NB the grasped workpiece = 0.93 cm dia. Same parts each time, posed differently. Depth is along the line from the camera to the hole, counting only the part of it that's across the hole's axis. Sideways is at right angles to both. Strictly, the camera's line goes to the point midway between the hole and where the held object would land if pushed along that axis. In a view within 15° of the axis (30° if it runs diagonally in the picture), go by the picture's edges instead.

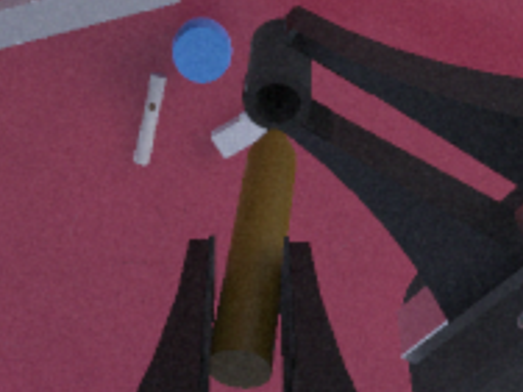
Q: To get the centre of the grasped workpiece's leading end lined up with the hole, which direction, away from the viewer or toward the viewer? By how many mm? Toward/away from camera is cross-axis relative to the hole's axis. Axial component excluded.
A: toward, 0.1 mm
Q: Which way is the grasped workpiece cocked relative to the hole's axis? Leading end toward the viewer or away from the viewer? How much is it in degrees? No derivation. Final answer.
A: toward, 2°
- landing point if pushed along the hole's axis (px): (277, 103)

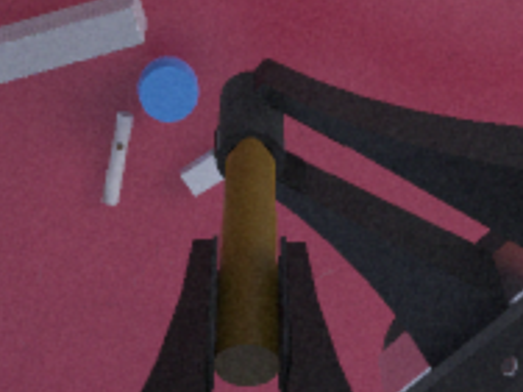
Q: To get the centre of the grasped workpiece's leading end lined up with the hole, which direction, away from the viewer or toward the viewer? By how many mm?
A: away, 3.6 mm
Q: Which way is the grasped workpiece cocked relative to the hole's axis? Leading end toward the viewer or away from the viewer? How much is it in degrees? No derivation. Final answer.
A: 0°
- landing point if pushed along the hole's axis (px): (250, 145)

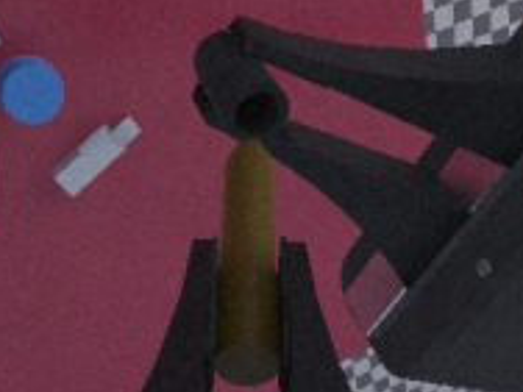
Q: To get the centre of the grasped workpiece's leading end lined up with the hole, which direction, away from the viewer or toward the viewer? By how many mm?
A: toward, 0.5 mm
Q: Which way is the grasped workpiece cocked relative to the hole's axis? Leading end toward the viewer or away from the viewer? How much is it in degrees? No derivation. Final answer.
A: away, 9°
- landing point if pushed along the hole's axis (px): (237, 128)

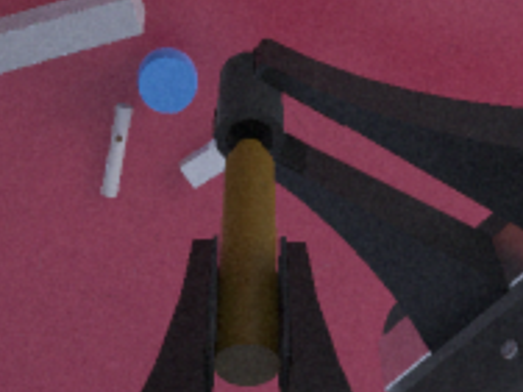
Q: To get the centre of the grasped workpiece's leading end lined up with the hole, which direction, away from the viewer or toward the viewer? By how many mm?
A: 0.0 mm
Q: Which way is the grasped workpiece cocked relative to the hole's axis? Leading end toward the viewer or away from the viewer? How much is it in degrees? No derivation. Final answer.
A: 0°
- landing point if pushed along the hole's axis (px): (249, 139)

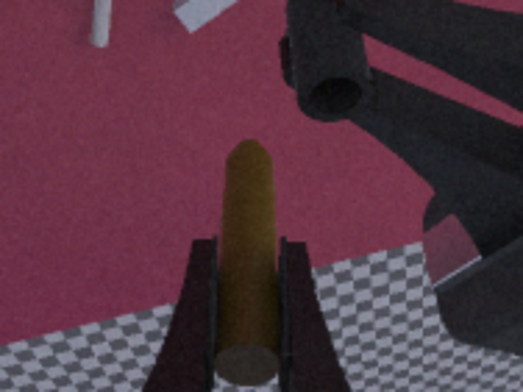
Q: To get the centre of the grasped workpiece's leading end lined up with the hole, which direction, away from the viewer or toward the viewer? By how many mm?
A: toward, 10.8 mm
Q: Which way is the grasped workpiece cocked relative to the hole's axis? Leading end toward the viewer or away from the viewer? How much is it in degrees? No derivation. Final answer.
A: away, 17°
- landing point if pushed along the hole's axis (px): (249, 145)

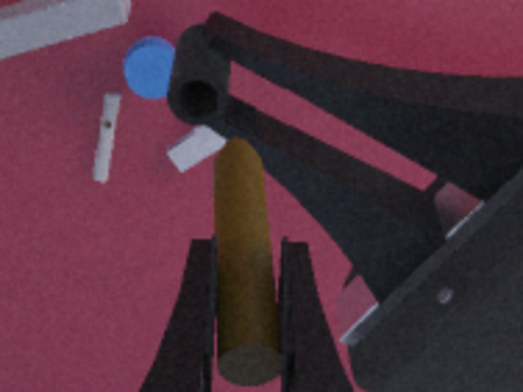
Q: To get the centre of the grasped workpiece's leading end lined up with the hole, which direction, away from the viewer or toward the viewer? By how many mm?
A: away, 4.8 mm
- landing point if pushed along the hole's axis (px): (238, 83)

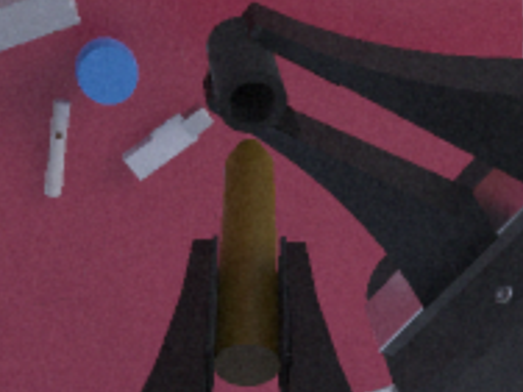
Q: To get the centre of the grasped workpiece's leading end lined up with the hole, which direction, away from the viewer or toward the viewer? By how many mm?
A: toward, 5.7 mm
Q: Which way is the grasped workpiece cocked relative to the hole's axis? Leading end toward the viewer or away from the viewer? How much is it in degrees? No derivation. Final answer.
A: away, 2°
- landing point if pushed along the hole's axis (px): (245, 130)

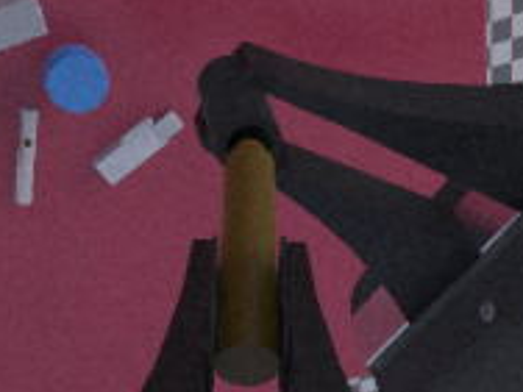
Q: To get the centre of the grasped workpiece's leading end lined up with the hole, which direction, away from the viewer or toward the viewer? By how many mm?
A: away, 1.4 mm
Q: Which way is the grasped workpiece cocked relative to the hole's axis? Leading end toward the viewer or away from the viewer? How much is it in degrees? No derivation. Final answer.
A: away, 5°
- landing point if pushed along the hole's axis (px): (246, 140)
